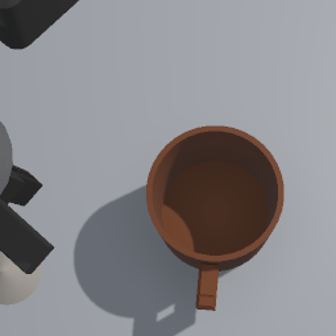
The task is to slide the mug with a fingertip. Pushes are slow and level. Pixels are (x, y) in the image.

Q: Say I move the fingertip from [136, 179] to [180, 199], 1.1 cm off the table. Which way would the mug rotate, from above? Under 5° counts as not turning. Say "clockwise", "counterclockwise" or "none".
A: none
